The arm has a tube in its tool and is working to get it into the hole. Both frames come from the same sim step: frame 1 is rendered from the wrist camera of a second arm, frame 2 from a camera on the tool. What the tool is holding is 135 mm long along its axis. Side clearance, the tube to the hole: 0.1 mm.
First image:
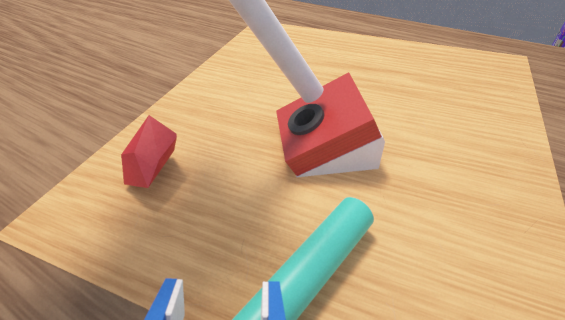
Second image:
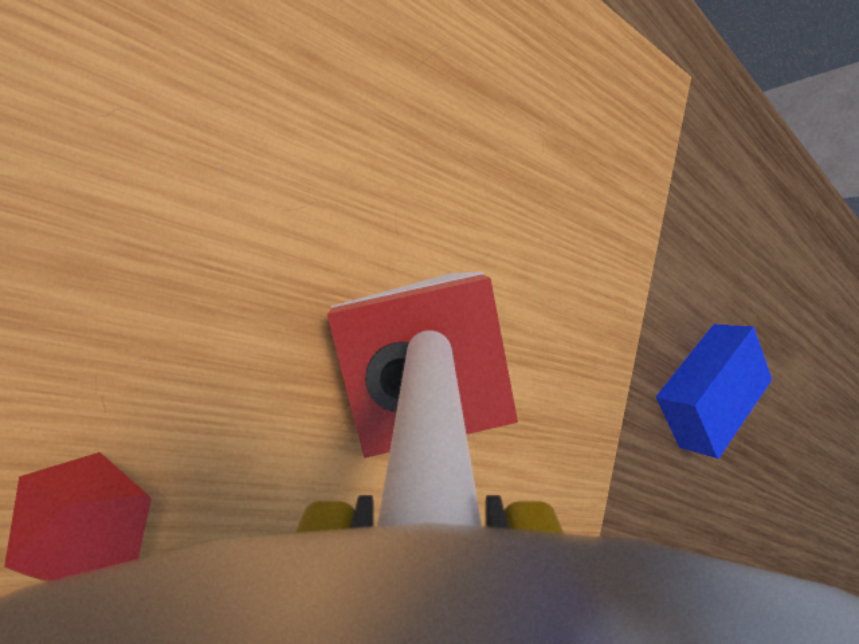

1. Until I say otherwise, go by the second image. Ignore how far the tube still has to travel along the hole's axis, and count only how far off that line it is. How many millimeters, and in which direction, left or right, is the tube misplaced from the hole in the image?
10.6 mm, right

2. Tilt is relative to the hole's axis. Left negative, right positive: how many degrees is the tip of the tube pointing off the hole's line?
4°

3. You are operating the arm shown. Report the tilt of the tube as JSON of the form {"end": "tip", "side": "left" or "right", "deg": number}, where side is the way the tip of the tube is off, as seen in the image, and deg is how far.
{"end": "tip", "side": "right", "deg": 4}

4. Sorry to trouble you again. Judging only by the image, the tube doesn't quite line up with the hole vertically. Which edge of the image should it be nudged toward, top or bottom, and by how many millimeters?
Bottom, 12.5 mm

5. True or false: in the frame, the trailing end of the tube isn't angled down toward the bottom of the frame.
False
